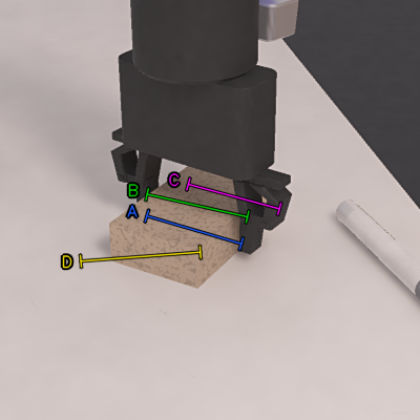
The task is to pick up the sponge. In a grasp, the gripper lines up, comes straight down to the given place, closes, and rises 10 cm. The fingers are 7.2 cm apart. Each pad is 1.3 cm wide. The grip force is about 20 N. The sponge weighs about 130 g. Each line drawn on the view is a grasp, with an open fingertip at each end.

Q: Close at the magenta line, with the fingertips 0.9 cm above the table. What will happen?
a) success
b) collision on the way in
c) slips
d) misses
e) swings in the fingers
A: a
